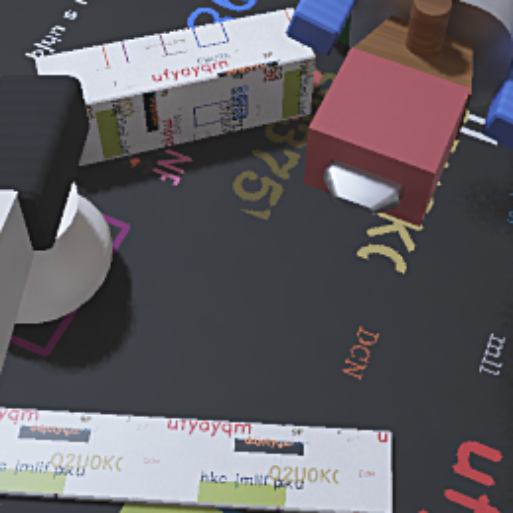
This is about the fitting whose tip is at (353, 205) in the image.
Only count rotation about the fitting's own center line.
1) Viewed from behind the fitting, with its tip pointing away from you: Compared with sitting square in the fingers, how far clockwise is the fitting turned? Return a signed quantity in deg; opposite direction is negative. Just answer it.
13
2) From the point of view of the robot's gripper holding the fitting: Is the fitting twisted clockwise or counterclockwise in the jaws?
clockwise
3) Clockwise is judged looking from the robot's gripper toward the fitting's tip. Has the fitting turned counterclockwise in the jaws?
no
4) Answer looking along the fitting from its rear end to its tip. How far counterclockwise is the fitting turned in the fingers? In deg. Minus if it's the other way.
-13
